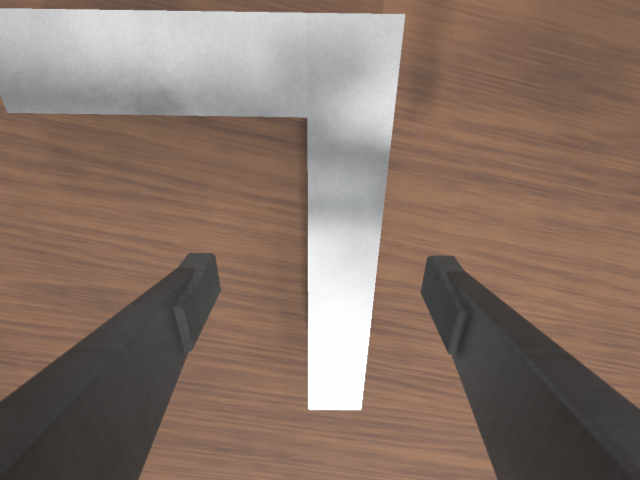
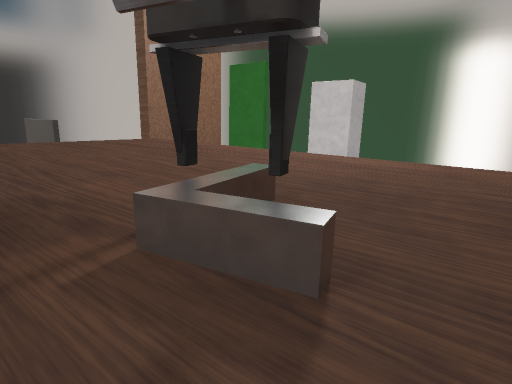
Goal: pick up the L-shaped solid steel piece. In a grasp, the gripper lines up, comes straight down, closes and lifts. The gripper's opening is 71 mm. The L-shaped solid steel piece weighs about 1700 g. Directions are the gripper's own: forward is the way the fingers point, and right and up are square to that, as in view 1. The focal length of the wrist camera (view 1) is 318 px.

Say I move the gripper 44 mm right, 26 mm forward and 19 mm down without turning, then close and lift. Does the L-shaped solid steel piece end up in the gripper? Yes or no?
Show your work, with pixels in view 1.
Open fingertips: [339, 278] and [498, 280]
Their height above the table: 15 mm
Way in: a finger hits the L-shaped solid steel piece at [339, 290].
Answer: No

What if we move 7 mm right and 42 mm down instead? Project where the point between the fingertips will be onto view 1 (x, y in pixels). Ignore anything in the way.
[336, 360]

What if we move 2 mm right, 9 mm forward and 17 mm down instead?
[326, 297]

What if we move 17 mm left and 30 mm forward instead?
[282, 235]
